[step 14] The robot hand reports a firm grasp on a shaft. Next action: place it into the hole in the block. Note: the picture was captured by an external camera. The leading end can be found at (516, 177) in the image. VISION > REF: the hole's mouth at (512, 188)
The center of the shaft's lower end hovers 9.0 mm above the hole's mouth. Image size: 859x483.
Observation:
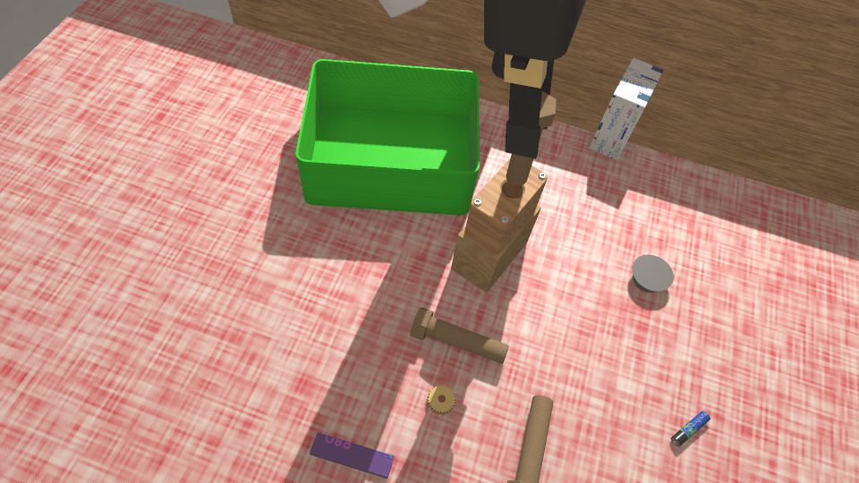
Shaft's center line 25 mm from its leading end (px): (521, 160)
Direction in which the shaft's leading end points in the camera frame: [-0.05, 0.52, 0.85]
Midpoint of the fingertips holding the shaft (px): (526, 138)
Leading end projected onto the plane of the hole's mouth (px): (514, 183)
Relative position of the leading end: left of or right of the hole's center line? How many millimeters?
Right, 0.4 mm
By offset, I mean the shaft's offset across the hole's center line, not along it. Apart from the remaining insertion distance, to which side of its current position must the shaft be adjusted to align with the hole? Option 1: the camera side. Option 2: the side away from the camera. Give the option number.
1
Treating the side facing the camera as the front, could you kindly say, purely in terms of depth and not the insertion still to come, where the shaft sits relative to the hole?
Behind it
